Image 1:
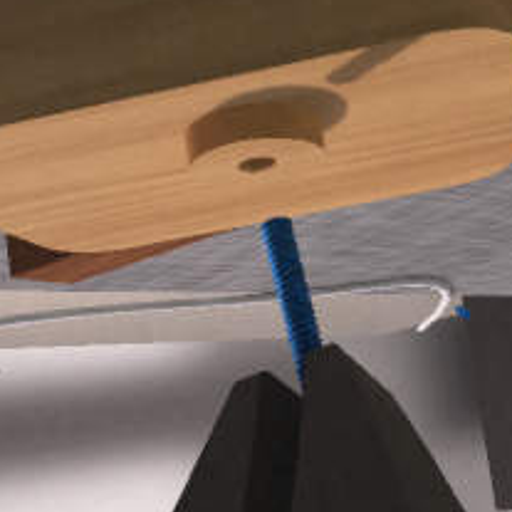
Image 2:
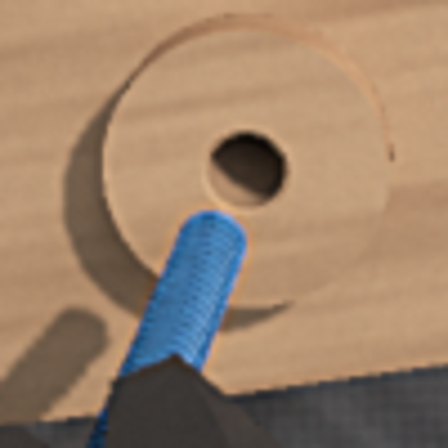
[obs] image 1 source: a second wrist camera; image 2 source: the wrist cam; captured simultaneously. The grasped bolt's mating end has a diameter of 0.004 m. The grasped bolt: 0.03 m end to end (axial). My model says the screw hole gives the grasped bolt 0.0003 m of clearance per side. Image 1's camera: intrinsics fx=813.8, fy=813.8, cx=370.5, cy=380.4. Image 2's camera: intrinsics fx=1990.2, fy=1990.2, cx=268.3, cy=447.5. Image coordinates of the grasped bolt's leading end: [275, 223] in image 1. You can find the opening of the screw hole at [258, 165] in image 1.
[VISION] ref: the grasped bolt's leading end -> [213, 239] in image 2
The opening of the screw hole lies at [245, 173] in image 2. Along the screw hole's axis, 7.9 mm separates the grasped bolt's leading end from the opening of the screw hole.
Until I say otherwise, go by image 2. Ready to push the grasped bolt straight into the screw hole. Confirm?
Not yet. Swing the grasped bolt's rear end 3° to the right and 10° toward the viewer, pivoting on its tip. Shift the grasped bolt 0.7 mm to the right and 1.5 mm toward the viewer. Then slide it straight in.
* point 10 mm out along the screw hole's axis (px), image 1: [270, 243]
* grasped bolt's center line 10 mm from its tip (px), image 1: [295, 298]
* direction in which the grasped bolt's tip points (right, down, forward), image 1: [-0.25, -0.94, 0.21]
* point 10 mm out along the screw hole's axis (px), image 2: [230, 230]
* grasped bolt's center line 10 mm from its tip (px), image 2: [176, 332]
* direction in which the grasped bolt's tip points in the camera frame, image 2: [0.17, -0.57, 0.81]
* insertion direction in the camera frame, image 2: [0.07, -0.44, 0.90]
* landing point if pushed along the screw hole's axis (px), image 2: [226, 194]
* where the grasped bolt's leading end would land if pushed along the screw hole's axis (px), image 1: [266, 160]
